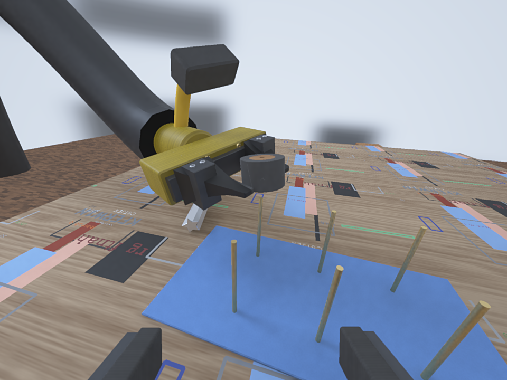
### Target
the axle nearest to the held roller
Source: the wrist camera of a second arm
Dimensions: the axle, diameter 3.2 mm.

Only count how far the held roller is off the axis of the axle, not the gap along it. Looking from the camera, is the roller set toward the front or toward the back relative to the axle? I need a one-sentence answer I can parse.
It is set toward the front.

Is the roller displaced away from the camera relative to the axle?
No

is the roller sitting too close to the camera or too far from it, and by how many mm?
too close to the camera, 3.0 mm

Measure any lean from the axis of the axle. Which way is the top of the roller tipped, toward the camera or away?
away

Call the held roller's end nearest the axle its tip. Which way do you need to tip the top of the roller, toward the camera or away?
toward

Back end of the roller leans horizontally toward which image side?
Left

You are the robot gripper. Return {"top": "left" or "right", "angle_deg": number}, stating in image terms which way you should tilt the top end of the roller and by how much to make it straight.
{"top": "right", "angle_deg": 6}

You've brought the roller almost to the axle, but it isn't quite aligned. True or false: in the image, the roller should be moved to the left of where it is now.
True

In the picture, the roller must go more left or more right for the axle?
More left
